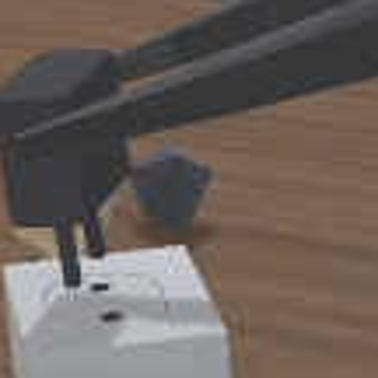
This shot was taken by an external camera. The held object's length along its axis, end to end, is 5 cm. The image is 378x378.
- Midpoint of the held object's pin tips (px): (85, 271)
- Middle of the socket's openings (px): (105, 301)
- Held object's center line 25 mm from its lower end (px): (69, 174)
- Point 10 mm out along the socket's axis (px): (102, 264)
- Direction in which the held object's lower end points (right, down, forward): [0.08, 0.91, 0.42]
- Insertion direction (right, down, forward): [-0.01, 0.90, 0.44]
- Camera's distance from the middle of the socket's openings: 53.0 cm
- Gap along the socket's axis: 8.9 mm
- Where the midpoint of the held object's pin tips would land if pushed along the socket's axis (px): (88, 305)
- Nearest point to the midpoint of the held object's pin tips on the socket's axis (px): (102, 268)
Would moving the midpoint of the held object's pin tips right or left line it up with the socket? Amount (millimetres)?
4.1 mm right
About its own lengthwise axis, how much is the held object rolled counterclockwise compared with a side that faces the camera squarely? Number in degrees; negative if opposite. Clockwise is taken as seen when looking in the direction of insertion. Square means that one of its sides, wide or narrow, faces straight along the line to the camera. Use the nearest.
-21
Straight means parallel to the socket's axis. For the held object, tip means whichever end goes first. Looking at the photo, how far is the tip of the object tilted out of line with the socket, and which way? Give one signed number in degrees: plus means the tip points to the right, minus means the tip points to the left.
4°
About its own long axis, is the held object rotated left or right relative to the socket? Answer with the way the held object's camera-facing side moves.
Left
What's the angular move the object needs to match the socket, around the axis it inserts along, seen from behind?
25 degrees counterclockwise
